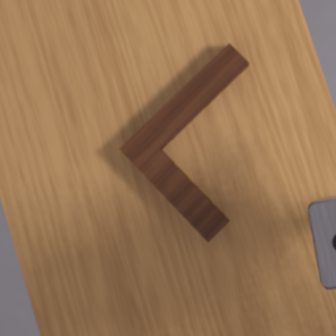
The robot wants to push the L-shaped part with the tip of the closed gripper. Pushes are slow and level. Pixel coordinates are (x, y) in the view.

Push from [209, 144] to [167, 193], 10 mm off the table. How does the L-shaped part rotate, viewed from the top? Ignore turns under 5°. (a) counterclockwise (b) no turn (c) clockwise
c
